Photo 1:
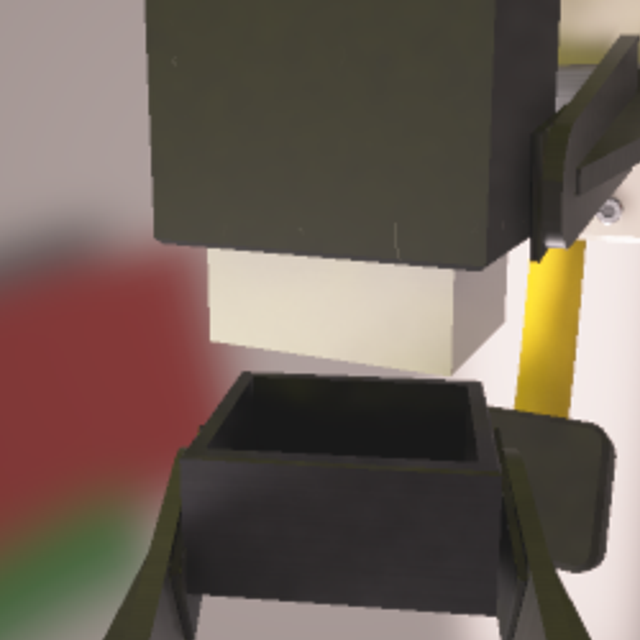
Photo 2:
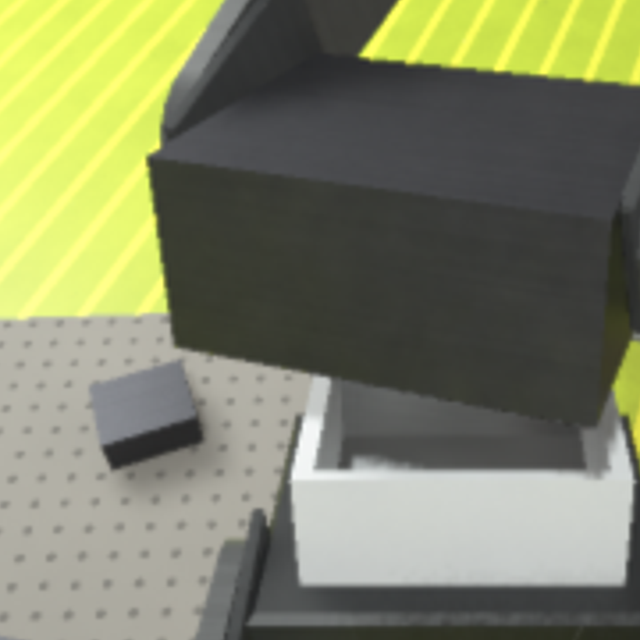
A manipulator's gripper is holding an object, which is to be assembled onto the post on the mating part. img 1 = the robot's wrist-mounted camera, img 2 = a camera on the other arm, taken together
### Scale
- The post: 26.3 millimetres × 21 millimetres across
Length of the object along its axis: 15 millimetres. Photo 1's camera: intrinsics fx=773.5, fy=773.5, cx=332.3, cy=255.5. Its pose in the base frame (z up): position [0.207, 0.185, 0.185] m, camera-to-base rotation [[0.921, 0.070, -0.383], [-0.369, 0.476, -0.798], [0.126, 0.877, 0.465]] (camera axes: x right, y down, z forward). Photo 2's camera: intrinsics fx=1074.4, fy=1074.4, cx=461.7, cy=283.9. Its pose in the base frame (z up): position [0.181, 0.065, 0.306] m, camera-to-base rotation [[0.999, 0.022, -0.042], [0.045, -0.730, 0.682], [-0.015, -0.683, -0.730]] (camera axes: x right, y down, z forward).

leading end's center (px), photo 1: (350, 413)
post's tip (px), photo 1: (364, 331)
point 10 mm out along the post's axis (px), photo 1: (363, 416)
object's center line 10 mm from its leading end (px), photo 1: (349, 494)
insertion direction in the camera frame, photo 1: [0.00, -0.98, -0.18]
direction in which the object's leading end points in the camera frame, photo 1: [0.00, -0.98, -0.18]
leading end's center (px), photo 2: (437, 302)
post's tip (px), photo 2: (462, 402)
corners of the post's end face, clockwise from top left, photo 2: (321, 339), (602, 339), (634, 480), (290, 480)
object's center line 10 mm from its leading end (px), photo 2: (436, 186)
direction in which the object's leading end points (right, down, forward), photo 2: [0.00, 0.88, 0.47]
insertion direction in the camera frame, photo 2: [0.00, 0.88, 0.47]
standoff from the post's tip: 10.2 mm
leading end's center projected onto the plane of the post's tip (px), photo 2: (438, 407)
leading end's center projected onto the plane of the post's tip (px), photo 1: (350, 327)
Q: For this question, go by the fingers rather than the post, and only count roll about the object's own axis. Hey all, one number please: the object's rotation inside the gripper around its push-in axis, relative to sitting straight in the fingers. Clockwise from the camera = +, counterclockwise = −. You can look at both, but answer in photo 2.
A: -6°
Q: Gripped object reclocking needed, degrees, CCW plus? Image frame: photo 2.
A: -6°
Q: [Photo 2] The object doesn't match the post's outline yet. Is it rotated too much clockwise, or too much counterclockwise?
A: It's rotated too much clockwise.
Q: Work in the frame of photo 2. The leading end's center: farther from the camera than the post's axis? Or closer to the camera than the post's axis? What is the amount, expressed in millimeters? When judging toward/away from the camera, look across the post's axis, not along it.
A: 0.7 mm closer
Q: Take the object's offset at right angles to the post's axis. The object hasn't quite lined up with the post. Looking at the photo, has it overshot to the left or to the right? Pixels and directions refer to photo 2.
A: It has overshot to the left.
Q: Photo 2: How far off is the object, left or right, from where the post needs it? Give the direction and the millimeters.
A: 2.0 mm left
